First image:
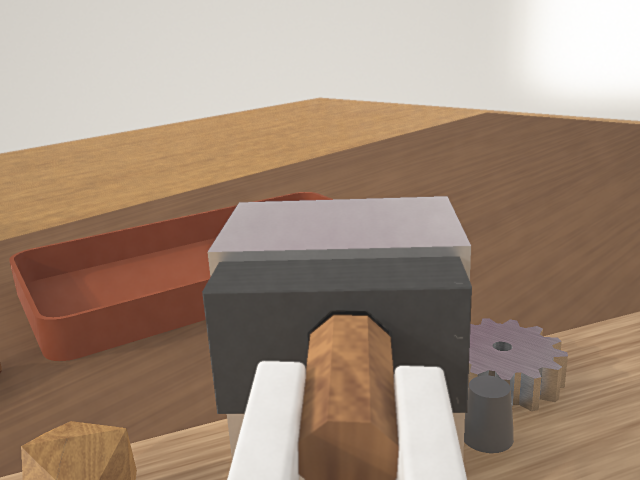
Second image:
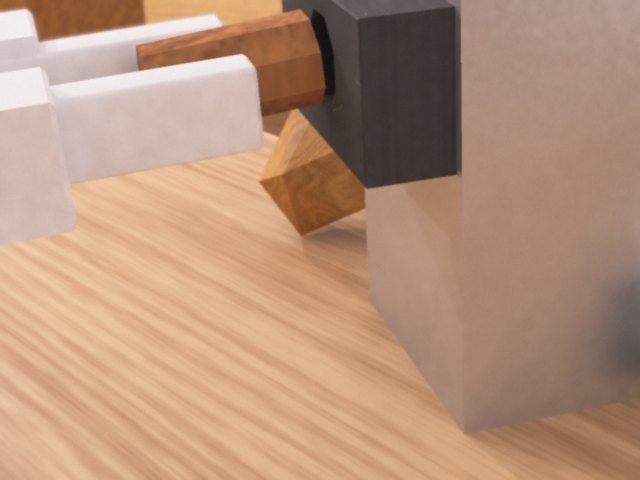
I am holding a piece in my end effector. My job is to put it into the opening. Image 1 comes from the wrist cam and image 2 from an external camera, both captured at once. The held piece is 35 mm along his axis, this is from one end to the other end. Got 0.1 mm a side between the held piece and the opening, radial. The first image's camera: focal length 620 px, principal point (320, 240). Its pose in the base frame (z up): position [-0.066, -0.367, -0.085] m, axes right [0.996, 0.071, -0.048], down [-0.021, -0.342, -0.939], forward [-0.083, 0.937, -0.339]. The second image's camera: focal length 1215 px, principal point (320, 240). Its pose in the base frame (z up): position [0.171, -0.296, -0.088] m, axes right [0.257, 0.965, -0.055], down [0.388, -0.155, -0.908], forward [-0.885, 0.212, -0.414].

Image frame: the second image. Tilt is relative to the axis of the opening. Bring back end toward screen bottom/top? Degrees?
Toward screen top, 5°

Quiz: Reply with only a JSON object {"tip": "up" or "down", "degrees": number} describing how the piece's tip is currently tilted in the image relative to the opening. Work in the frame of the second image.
{"tip": "up", "degrees": 5}

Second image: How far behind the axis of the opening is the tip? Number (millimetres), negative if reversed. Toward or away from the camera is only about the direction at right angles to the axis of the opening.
-0.3

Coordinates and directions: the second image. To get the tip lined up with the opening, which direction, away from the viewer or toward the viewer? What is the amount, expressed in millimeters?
Away, 0.3 mm

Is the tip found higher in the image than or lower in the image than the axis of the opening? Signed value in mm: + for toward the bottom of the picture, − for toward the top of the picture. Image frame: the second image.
-0.8

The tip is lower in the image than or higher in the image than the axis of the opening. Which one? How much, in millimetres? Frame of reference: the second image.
Higher, 0.8 mm

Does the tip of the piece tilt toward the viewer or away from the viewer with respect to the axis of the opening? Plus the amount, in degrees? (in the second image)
Toward, 1 degree

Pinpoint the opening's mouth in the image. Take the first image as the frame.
(349, 347)

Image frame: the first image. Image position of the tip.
(349, 349)

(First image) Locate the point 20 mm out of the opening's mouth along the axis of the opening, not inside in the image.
(348, 395)

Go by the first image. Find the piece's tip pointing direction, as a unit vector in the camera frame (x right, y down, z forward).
[0.05, -0.43, 0.90]

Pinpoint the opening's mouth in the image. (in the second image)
(321, 59)

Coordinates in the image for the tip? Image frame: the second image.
(310, 56)

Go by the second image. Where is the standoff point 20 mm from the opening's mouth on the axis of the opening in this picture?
(229, 71)

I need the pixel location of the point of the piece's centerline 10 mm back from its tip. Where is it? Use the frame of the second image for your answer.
(265, 66)

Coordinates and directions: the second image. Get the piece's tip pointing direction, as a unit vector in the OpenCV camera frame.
[0.95, -0.24, 0.18]

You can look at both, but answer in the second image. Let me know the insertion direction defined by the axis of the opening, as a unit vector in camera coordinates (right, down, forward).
[0.96, -0.16, 0.22]

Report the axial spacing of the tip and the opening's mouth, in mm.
2.3 mm

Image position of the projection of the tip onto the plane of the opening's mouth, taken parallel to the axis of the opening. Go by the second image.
(321, 55)

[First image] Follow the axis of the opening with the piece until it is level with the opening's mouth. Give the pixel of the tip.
(350, 344)
